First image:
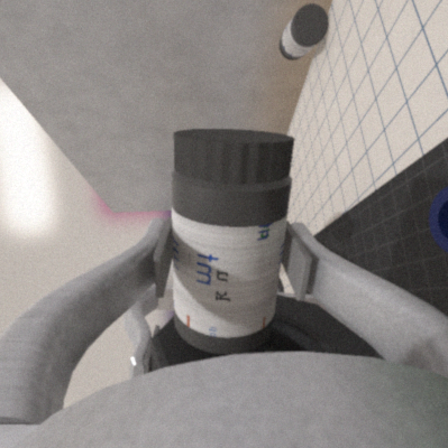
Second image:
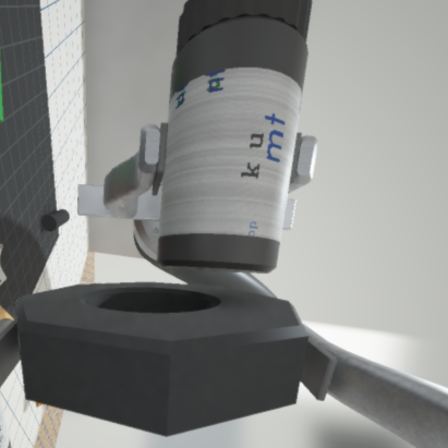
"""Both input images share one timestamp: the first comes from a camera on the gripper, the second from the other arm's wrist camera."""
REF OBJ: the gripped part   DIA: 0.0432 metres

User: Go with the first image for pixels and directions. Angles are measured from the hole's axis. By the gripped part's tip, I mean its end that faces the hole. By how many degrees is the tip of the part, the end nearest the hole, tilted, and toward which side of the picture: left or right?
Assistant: 2° to the right
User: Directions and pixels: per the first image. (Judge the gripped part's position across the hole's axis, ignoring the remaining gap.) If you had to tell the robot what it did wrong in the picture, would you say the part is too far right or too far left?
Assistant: I'd say it's too far left.
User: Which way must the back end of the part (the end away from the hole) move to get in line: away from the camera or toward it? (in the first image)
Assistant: Away from the camera
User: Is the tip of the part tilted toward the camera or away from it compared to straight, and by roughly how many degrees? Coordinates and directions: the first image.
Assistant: Away from the camera, 6°
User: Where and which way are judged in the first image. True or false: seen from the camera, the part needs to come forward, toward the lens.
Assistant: False
